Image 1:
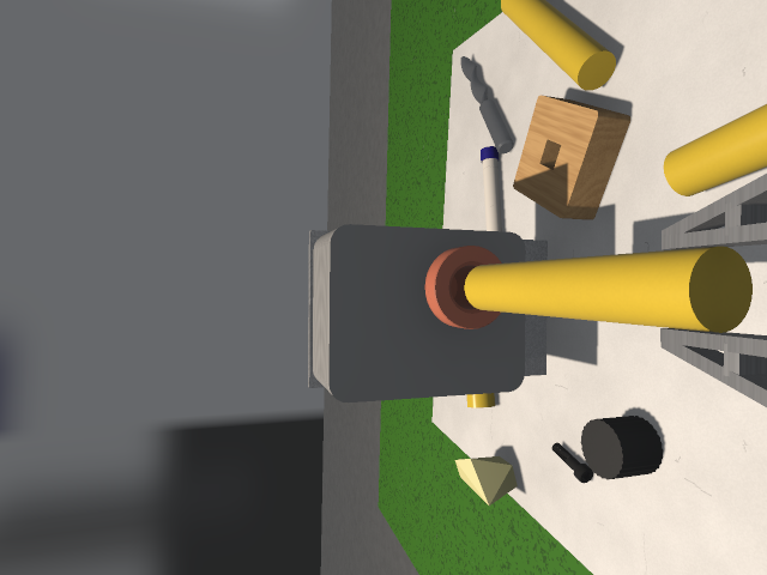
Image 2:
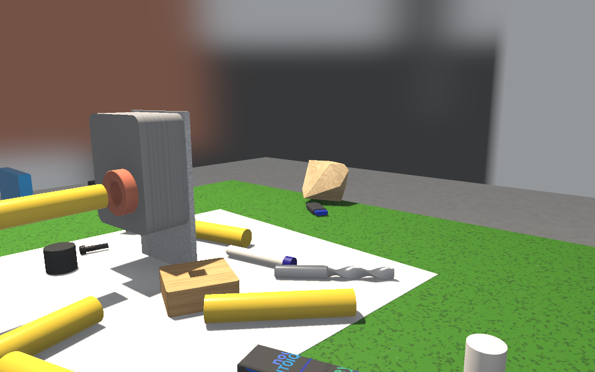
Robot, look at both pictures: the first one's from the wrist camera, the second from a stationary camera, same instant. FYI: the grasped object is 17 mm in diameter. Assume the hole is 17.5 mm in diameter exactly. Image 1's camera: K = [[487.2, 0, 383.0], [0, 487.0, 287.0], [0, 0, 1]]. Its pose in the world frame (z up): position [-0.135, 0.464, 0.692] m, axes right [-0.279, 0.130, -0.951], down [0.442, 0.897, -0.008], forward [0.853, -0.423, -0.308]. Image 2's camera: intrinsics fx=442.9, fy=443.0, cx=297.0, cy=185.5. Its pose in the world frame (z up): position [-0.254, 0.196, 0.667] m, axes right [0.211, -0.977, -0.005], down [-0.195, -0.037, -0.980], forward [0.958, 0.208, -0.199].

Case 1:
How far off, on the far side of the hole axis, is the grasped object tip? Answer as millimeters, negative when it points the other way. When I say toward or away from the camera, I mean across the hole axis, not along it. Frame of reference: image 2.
0.0
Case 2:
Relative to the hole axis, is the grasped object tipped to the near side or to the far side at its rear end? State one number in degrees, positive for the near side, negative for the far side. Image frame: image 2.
0
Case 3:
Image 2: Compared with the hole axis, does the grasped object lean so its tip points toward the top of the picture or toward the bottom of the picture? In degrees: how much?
0 degrees
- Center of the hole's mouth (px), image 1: [472, 287]
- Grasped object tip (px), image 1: [484, 287]
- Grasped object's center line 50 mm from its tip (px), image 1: [577, 288]
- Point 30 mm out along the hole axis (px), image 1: [516, 287]
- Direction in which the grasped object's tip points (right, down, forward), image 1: [-0.31, 0.00, 0.95]
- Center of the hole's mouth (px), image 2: [114, 193]
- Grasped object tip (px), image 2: [101, 196]
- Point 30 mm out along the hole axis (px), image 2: [71, 201]
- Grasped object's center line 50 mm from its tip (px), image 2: [22, 211]
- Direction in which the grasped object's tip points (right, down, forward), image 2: [0.62, -0.16, 0.76]
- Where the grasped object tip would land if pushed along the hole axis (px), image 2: [114, 193]
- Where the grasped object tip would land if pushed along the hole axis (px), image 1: [473, 287]
